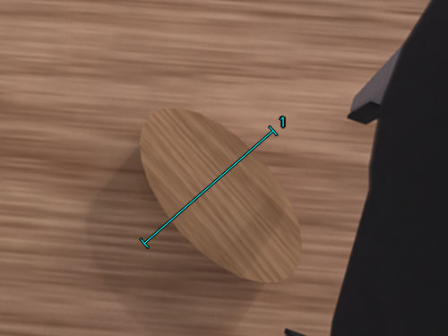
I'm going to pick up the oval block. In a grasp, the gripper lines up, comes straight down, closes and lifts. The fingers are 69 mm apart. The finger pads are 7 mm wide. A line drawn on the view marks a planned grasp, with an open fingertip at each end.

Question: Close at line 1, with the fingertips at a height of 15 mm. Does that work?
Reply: Yes.
